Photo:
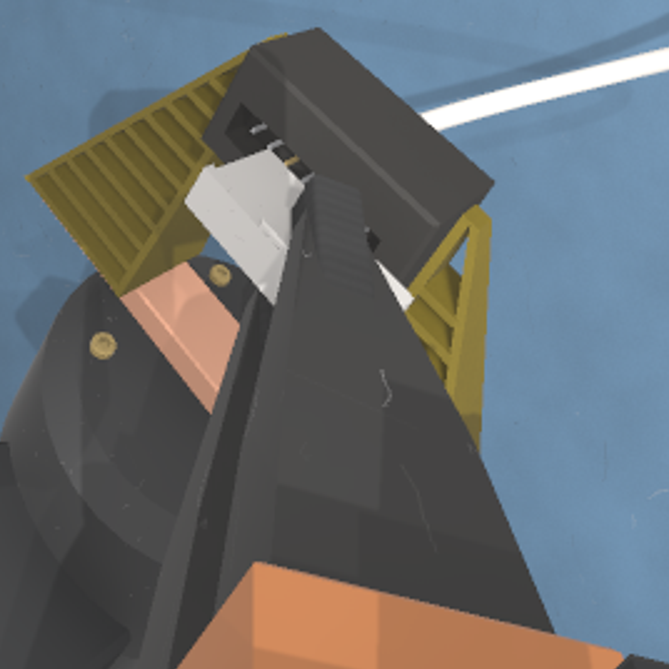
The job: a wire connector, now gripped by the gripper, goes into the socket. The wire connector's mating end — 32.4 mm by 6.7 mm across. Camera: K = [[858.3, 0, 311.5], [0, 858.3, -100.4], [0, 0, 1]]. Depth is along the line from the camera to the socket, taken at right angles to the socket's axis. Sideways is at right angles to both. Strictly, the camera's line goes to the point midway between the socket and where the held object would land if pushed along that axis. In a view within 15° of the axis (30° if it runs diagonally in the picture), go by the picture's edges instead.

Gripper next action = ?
Swing the wire connector's rear end 2 degrees away from the viewer, pivoting on its leading end. Shift the wire connector 9.2 mm toward the top of the picture and 3.5 mm away from the viewer. Then slide it straight in.
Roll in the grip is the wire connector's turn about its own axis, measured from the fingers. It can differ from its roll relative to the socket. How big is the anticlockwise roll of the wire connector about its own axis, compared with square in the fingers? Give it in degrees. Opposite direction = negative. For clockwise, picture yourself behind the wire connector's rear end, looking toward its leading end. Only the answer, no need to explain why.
0
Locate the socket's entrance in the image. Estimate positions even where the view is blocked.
(297, 183)
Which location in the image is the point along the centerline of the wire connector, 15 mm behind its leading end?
(273, 265)
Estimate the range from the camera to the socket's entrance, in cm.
15.1 cm
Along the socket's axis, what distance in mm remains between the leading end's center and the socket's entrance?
3.2 mm
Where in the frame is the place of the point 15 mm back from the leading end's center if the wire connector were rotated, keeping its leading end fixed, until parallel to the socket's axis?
(272, 270)
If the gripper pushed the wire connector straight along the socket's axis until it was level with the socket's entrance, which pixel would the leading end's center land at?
(339, 227)
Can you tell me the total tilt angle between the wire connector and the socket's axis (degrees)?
3 degrees
